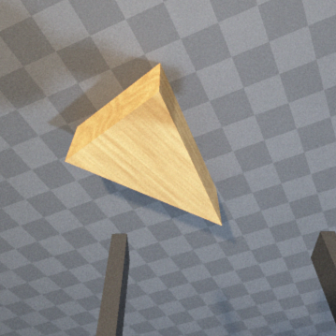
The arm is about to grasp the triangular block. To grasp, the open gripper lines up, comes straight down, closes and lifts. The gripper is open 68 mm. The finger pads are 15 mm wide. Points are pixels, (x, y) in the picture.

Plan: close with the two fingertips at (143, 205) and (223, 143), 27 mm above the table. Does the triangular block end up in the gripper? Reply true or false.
true
